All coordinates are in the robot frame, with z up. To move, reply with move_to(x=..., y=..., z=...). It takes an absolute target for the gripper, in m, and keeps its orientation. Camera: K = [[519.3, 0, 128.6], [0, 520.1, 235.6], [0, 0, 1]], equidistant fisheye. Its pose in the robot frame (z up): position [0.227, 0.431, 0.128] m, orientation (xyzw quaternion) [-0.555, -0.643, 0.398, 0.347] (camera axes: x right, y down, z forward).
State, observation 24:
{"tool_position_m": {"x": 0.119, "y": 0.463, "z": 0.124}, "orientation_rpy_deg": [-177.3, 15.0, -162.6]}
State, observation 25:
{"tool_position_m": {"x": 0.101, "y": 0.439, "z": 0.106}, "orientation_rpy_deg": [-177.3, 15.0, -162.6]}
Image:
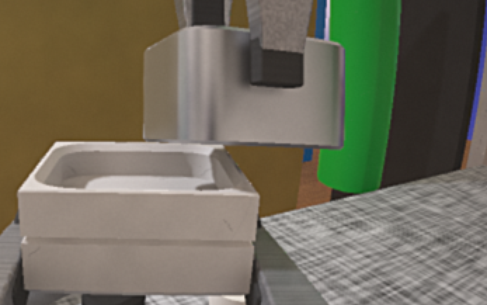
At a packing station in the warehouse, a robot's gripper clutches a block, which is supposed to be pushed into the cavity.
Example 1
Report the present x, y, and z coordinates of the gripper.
{"x": 0.101, "y": 0.439, "z": 0.106}
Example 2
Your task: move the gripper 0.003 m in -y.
move_to(x=0.101, y=0.436, z=0.106)
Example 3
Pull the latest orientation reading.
[-177.3, 15.0, -162.6]
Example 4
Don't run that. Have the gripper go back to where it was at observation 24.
move_to(x=0.119, y=0.463, z=0.124)
